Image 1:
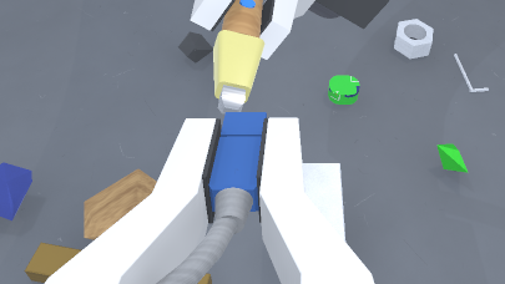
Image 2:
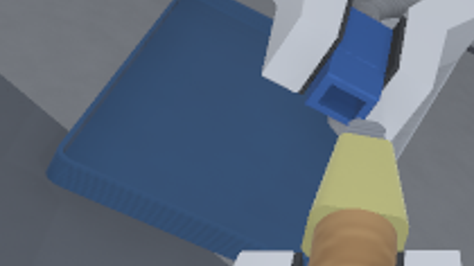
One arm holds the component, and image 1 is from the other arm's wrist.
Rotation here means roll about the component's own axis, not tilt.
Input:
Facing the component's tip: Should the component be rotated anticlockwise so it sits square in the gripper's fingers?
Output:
No
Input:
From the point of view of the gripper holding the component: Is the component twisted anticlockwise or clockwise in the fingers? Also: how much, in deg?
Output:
15 deg clockwise
